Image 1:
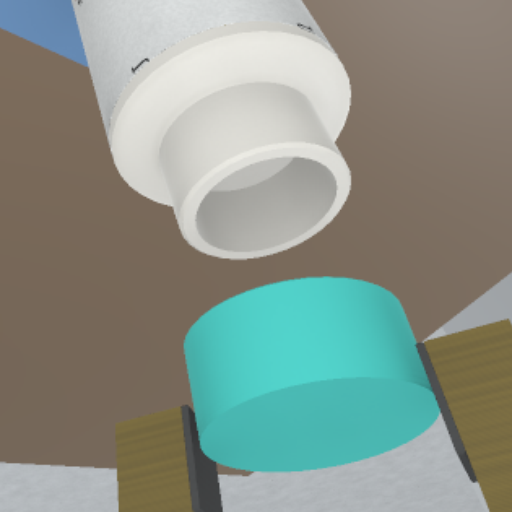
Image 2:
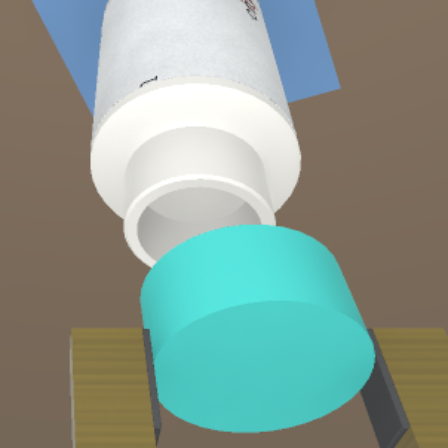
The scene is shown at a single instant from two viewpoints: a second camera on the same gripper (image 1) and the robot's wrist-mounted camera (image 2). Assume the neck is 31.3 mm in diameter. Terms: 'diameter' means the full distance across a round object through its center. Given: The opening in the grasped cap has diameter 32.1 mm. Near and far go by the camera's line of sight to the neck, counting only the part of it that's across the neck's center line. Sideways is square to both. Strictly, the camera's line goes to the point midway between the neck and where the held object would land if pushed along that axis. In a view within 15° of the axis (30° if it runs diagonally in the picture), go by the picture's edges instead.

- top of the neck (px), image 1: [266, 207]
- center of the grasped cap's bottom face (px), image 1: [291, 333]
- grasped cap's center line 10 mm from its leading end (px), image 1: [308, 394]
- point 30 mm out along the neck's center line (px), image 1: [335, 365]
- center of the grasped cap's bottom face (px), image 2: [239, 293]
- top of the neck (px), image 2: [198, 232]
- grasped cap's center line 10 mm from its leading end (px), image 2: [252, 342]
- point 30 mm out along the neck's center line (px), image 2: [210, 363]
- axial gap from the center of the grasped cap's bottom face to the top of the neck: 19.8 mm
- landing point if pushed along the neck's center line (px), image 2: [228, 212]
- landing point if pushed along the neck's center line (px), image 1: [252, 236]
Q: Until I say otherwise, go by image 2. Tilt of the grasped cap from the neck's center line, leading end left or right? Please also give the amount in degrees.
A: 6° left
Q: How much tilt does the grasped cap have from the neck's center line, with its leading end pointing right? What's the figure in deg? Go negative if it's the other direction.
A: -6
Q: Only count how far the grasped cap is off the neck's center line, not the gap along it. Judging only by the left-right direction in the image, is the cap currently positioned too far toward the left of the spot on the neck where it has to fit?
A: No
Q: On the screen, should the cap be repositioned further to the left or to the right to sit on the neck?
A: It should be repositioned further to the left.
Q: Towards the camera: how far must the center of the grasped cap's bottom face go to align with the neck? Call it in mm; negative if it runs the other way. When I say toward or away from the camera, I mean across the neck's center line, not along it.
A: -5.2
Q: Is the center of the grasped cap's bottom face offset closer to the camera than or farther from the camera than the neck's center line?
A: closer
